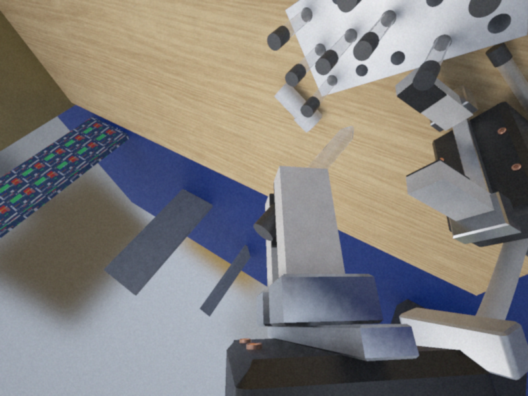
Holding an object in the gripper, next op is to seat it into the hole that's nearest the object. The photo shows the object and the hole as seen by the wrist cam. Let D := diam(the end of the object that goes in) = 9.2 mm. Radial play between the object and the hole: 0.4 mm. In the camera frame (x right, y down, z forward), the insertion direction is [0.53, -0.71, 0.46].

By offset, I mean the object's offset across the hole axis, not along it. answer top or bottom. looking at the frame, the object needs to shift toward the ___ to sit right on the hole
top
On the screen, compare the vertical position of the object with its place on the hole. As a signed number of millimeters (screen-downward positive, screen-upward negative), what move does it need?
-7.0 mm
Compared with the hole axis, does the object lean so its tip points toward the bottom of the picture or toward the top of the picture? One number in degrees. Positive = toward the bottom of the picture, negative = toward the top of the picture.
1
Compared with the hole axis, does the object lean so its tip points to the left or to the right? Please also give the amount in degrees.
right, 5 degrees
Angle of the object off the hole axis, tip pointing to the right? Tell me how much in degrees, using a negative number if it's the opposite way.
5
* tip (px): x=352, y=127
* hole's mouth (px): x=397, y=58
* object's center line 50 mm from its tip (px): x=308, y=179
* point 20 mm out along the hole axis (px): x=389, y=71
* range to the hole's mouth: 23.0 cm
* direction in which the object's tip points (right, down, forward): [0.61, -0.66, 0.44]
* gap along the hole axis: 77.6 mm
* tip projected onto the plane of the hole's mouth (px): x=390, y=67
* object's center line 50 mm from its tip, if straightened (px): x=315, y=184
